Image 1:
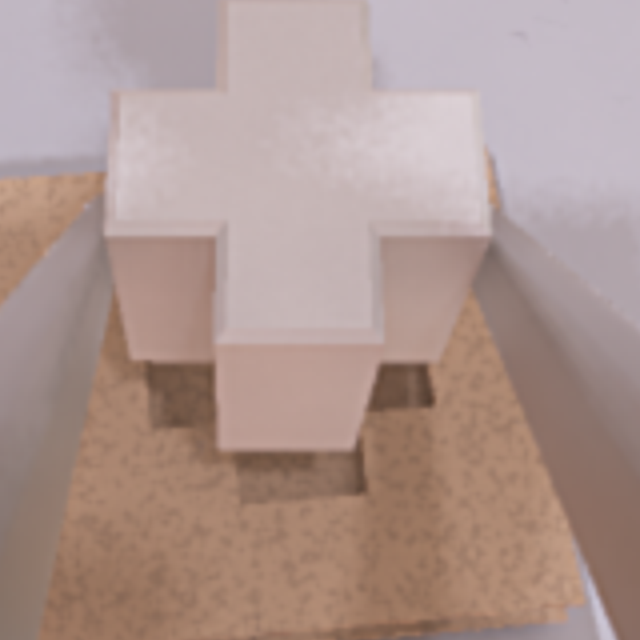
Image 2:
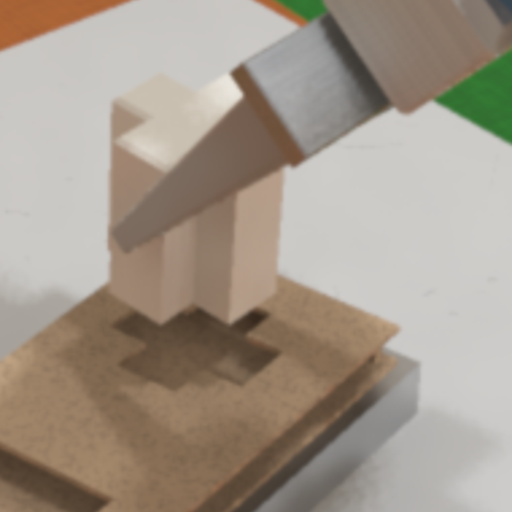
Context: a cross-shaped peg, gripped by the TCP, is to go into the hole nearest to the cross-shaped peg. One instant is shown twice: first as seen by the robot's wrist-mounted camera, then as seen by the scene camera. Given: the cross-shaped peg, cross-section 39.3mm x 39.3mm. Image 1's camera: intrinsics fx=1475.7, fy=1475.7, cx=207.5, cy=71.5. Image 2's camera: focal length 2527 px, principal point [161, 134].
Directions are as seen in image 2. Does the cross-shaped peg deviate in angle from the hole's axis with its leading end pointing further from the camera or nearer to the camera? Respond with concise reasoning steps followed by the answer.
Leading end at [190, 275]
30 mm back along its center line: [195, 175]
If it were straight, that would be at [192, 169]
The difference has a component of 5.0 px nearer to the camera
At about 2.29 px/mm, that's 5.0 / 2.29 = 2.2 mm
Its tail end leans asin(2.2 / 30) = 4° that way, so its leading end points further from the camera
So: Further
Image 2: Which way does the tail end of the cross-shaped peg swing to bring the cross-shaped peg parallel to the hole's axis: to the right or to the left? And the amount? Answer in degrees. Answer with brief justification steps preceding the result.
Leading end at [190, 275]
30 mm back along its center line: [195, 175]
If it were straight, that would be at [192, 169]
The difference has a component of 3.3 px to the right
At about 4.28 px/mm, that's 3.3 / 4.28 = 0.8 mm
Its tail end leans asin(0.8 / 30) = 2° that way, so its leading end points to the left
So: Left, 2°
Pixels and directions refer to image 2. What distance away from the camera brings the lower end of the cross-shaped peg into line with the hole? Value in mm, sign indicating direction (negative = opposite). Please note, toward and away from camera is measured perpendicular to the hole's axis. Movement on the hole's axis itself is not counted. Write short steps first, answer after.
Image 2: leading end at [190, 275], hole at [195, 339]
Image 1: leading end at [283, 302], hole at [286, 358]
Let g be the gap along the axis, d the offset away from image 2's camera, and s the offset to the right in image 2
s ≈ -1.4 mm
In image 2 it looks 15.2 mm out along the axis: 0.81 g + 0.59 d = 15.2
In image 1 it looks -1.8 mm across the axis (right is positive): 0.6 d + 0.8 s = -1.8
Solving: g = 19.6 mm, d = -1.1 mm
So: 1.1
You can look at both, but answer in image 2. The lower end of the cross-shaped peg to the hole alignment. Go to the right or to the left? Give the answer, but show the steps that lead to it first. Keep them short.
Leading end at [190, 275], hole at [195, 339]
Gap along the axis ≈ 19.5 mm
Pushed straight in, it lands at [189, 341]
Its miss has a component of 5.8 px to the left
Scale that way ≈ 4.09 px/mm
Offset = 5.8 / 4.09 = 1.4 mm
So: Right
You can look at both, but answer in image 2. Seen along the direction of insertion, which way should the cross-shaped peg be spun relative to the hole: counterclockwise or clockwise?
It should be spun counterclockwise.
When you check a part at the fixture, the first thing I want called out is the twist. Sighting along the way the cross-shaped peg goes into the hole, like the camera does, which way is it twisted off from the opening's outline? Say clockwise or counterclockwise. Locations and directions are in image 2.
clockwise
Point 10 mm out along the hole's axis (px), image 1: [291, 332]
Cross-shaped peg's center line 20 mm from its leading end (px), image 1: [288, 248]
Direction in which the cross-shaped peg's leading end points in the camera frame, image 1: [0.02, 0.46, 0.89]
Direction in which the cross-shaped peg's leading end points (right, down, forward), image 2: [-0.03, 0.81, 0.58]
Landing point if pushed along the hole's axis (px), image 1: [274, 355]
